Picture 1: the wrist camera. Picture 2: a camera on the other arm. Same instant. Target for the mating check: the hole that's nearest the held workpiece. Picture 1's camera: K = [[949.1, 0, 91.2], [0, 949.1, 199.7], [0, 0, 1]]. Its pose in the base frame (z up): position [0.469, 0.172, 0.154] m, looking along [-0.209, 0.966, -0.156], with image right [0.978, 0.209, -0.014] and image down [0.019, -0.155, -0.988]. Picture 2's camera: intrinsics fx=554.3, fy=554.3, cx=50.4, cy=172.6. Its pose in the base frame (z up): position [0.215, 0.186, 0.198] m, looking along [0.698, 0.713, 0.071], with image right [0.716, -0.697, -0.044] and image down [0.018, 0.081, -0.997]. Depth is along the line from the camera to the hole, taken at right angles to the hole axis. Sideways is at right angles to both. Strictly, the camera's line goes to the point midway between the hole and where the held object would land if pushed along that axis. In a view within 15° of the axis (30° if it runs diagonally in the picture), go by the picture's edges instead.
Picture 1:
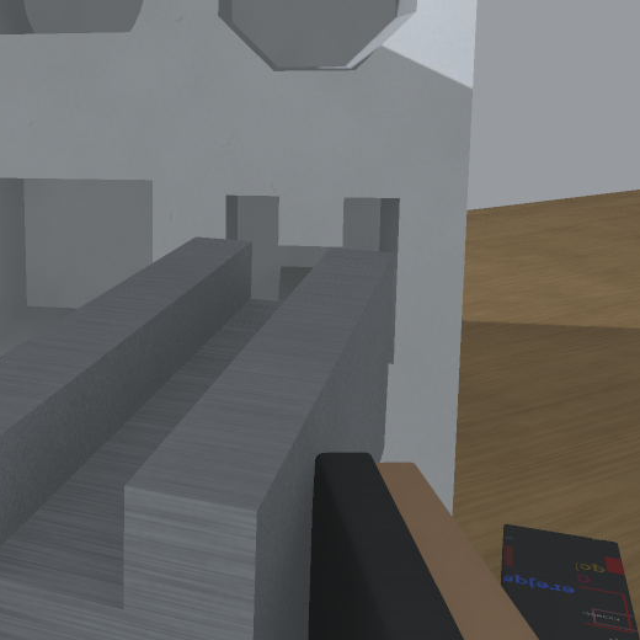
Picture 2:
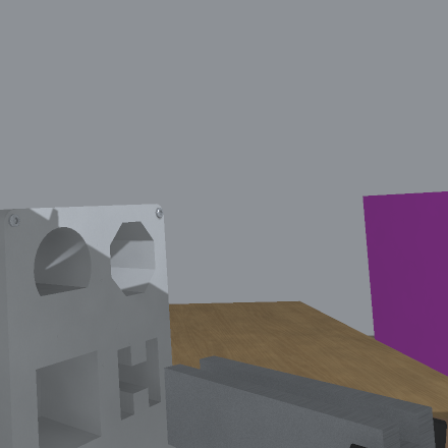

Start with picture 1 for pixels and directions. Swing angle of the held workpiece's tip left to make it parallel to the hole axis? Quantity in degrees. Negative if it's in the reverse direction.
+11
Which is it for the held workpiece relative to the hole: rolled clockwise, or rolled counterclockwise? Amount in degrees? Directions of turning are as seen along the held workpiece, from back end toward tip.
Clockwise, 1 degree
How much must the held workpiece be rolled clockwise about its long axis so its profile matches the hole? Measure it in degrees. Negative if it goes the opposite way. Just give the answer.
-1
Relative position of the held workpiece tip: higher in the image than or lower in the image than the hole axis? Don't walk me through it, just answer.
Lower
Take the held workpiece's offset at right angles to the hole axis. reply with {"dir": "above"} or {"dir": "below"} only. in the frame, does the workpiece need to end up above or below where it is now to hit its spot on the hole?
{"dir": "above"}
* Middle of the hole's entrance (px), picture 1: (309, 279)
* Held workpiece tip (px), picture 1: (287, 339)
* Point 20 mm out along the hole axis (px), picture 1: (310, 302)
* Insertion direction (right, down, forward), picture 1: [0.21, -0.16, 0.97]
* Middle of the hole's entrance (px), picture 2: (140, 377)
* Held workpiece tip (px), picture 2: (191, 398)
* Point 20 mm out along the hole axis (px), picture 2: (169, 383)
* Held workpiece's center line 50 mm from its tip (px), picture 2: (278, 426)
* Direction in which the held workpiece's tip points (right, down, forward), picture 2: [-0.55, 0.09, 0.83]
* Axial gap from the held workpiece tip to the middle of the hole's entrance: 36.0 mm
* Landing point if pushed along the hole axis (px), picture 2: (135, 384)
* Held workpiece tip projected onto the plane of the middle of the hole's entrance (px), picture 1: (289, 292)
